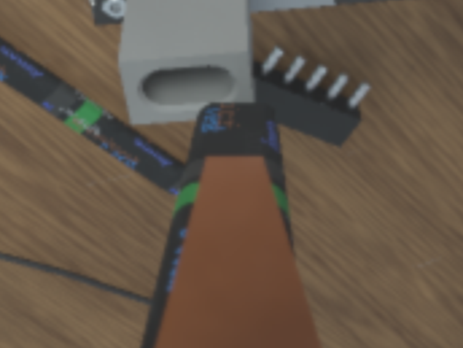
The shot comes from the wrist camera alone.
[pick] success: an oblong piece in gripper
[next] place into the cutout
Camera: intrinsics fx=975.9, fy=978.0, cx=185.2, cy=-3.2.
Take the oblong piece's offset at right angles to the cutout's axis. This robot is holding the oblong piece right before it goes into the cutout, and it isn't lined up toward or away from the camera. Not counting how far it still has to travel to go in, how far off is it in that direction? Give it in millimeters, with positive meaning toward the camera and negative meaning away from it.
-5 mm
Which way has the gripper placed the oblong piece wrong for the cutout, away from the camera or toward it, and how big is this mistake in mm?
Away from the camera, 5 mm.
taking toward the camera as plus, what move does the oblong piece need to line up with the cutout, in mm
+5 mm
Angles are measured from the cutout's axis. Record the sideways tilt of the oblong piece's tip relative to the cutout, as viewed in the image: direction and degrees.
Right, 2.1°
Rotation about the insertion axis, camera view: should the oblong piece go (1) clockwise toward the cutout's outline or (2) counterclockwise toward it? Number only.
2
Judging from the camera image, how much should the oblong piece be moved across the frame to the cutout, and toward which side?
8 mm toward the left
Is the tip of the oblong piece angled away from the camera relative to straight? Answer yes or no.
yes
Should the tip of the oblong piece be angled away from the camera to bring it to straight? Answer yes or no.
no
